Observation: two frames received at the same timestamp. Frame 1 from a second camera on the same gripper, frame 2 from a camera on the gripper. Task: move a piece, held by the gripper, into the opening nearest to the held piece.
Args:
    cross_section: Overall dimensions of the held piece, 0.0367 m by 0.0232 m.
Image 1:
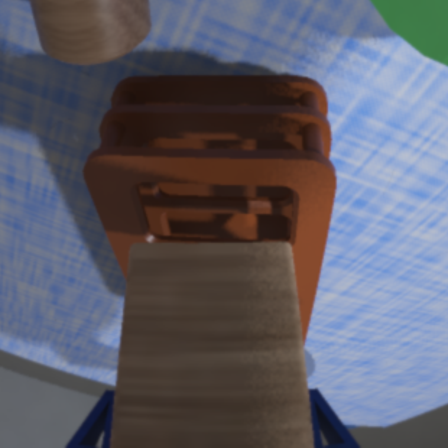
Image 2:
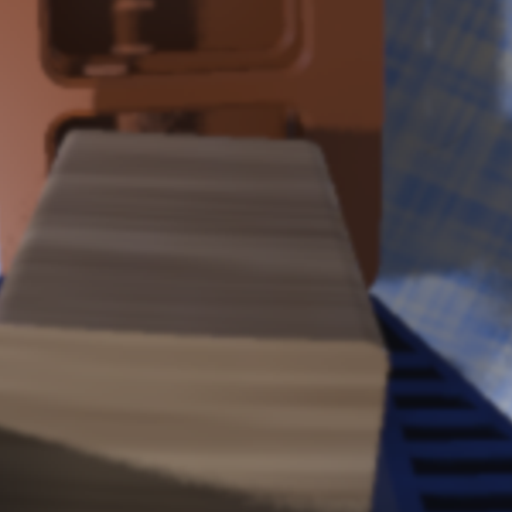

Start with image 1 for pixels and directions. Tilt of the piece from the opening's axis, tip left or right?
Left

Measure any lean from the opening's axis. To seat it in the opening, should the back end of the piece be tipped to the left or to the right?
left

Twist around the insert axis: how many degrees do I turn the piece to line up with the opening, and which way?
4°, counterclockwise

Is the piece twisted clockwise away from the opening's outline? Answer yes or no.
Yes

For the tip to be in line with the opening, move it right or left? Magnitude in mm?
Left, 0.2 mm

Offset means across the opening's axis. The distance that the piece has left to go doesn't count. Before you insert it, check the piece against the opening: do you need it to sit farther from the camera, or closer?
Closer

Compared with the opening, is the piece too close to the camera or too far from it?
Too far

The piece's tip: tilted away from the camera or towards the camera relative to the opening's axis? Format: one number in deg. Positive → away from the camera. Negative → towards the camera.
1
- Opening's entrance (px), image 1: x=215, y=219
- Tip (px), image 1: x=210, y=268
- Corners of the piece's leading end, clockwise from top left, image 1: x=128, y=241, x=292, y=240, x=281, y=289, x=140, y=290
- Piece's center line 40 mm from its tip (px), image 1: x=211, y=432
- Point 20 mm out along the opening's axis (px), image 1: x=207, y=288
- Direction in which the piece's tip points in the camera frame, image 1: [0.00, -0.64, 0.77]
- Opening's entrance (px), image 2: x=181, y=192
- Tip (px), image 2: x=189, y=212
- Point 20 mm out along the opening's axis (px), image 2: x=194, y=239
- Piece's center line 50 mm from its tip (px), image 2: x=182, y=378
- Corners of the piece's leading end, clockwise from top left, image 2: x=63, y=128, x=323, y=141, x=311, y=291, x=61, y=279
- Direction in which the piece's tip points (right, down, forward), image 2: [-0.04, -0.17, 0.98]
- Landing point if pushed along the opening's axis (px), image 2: x=181, y=182
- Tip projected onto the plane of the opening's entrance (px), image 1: x=216, y=223

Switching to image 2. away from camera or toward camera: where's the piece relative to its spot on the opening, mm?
toward camera, 1.6 mm

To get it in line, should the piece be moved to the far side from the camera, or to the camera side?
To the far side from the camera, 1.6 mm.
